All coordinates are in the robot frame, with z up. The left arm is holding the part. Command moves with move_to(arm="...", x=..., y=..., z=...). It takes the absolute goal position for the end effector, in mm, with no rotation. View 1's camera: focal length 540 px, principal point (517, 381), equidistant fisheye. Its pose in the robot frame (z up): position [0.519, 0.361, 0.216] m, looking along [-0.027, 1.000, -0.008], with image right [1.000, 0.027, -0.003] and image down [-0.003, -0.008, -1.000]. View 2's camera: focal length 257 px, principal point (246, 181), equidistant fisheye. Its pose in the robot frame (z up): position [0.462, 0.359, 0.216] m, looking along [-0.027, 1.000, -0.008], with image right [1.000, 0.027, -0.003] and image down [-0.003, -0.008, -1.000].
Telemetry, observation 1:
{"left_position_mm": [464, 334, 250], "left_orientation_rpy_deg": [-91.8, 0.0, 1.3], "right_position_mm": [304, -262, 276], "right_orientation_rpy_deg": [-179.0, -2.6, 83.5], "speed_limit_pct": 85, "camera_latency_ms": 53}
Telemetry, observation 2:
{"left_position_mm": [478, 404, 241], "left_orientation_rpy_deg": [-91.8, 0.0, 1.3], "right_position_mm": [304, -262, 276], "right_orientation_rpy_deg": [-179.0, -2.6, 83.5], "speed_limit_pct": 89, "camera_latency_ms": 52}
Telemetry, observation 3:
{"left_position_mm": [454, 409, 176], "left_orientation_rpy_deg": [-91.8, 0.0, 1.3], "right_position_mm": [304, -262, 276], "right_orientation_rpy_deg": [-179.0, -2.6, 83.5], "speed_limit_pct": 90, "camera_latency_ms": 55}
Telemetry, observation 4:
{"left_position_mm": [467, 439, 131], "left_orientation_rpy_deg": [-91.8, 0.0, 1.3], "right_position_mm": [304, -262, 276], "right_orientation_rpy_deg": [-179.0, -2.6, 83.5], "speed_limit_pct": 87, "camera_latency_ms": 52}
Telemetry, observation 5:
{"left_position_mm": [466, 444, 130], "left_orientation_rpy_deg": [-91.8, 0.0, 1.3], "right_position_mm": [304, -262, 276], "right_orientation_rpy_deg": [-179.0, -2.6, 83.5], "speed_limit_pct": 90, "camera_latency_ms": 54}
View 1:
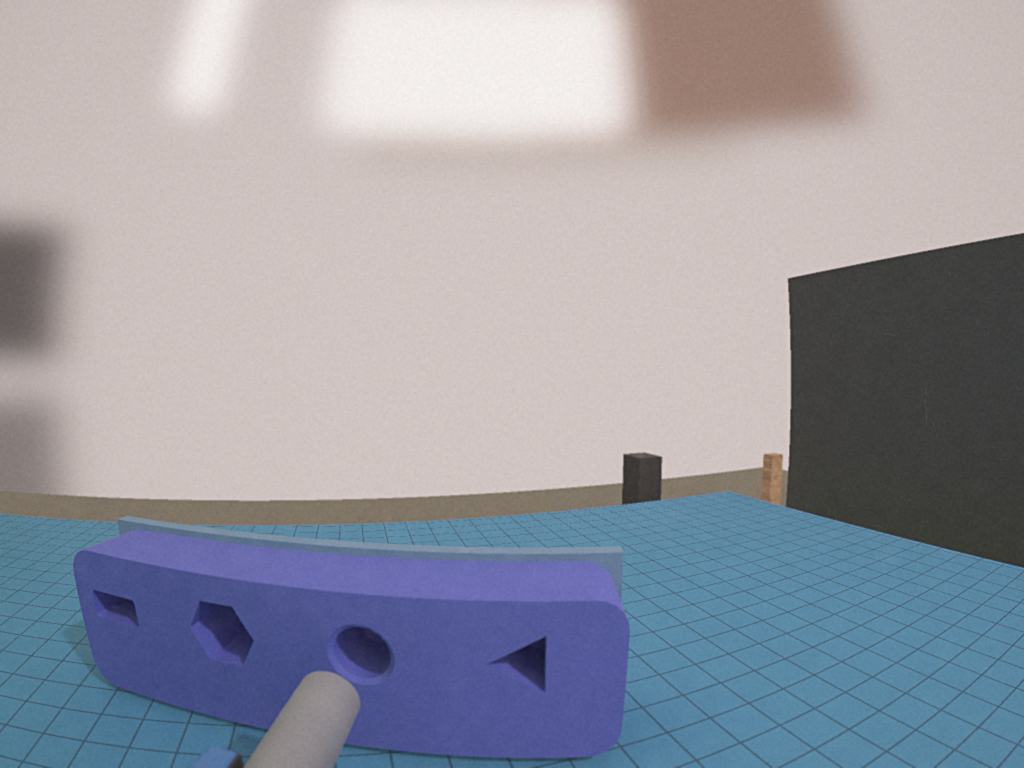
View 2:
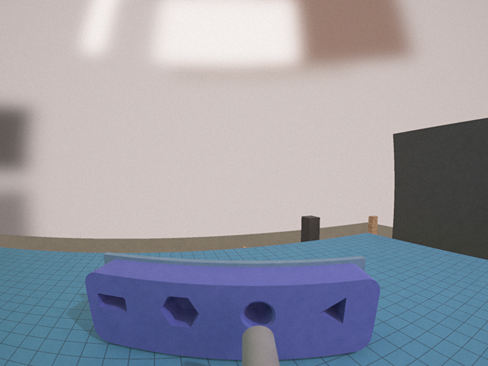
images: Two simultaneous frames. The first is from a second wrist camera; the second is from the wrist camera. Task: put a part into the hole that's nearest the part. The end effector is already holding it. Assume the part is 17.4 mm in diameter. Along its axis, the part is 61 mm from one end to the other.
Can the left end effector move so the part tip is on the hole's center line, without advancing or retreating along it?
move_to(arm="left", x=467, y=444, z=129)
